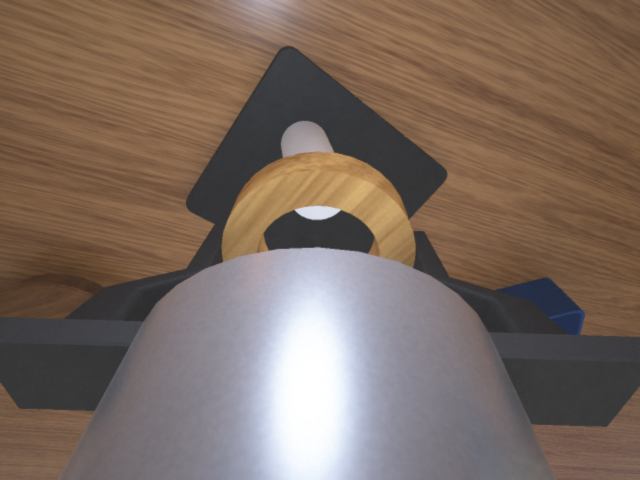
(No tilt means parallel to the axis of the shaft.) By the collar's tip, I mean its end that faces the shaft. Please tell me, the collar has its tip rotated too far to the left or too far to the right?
Too far to the right.
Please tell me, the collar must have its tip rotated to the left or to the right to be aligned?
To the left.
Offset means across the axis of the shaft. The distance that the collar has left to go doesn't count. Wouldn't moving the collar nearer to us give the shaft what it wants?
No
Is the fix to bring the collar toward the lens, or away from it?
Away from the lens, 9 mm.
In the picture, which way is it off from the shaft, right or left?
left
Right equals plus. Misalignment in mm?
-4 mm
